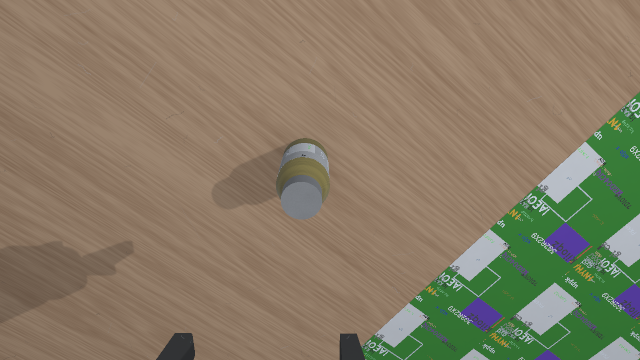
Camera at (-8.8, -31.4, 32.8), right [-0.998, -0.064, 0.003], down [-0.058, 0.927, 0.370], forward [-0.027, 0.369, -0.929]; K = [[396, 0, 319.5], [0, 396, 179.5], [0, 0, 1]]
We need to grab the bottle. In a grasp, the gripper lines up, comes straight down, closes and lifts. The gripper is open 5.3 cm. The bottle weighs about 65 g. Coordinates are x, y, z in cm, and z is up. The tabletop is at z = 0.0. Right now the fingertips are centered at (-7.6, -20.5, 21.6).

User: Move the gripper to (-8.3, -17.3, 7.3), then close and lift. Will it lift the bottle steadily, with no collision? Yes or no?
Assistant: No

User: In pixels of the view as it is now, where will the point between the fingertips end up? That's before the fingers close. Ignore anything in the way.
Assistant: (299, 230)

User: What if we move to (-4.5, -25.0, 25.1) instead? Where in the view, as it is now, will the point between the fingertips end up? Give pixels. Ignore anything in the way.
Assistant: (123, 299)

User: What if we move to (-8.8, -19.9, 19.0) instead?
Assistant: (300, 309)

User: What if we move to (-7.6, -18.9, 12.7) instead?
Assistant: (284, 248)

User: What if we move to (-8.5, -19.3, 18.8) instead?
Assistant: (295, 316)

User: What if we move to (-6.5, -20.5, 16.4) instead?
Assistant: (256, 261)

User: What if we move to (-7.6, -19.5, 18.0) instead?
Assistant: (276, 301)

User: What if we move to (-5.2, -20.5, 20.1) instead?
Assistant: (211, 312)

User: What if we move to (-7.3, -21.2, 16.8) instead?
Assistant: (273, 252)
